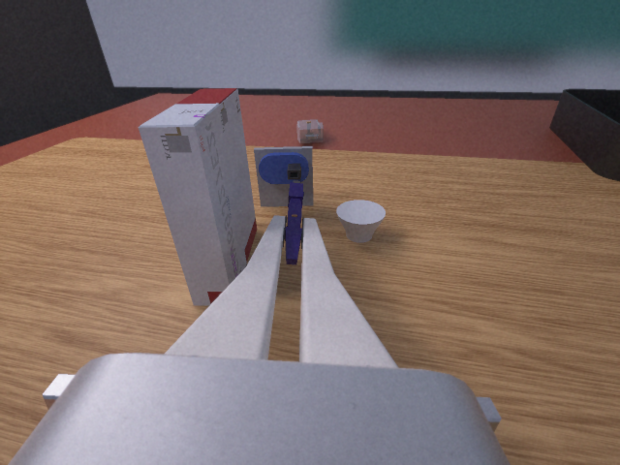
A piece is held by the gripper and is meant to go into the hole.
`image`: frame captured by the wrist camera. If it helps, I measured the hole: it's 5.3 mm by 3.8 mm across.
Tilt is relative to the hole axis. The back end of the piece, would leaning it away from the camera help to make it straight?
Yes
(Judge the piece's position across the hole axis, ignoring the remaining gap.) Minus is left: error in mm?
2 mm
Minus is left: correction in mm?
-2 mm
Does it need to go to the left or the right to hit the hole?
left
